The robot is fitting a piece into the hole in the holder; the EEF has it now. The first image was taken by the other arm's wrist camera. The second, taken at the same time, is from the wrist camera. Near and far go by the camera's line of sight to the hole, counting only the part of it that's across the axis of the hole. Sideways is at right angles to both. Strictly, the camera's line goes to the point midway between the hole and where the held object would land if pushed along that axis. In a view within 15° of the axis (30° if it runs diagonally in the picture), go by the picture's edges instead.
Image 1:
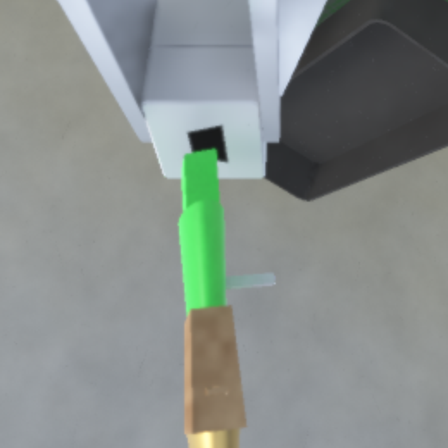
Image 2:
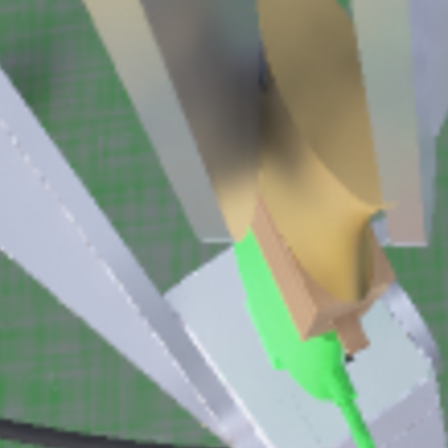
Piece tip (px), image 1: [197, 161]
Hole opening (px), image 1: [207, 144]
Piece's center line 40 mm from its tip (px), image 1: [212, 419]
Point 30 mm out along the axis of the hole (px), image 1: [193, 319]
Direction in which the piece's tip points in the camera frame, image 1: [-0.11, -0.90, 0.43]
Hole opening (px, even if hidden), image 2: [297, 331]
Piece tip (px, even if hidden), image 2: [281, 328]
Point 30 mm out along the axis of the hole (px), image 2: [257, 223]
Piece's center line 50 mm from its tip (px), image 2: [316, 156]
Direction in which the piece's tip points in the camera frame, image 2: [-0.17, 0.40, 0.90]
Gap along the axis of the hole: 3.3 mm
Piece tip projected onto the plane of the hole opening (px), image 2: [285, 338]
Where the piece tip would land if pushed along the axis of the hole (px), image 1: [199, 144]

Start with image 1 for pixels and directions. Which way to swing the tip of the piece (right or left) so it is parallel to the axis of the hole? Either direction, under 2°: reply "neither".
Right

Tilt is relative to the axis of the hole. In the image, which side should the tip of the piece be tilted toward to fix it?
Right

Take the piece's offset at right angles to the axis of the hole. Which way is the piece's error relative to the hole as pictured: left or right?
Left

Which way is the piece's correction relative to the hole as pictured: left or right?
Right

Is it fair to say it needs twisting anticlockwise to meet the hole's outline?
Yes

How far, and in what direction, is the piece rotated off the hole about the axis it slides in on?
11 degrees clockwise

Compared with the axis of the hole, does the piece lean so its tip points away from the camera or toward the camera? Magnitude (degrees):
Toward, 8°

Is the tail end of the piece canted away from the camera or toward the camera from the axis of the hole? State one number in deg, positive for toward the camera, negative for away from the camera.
-8
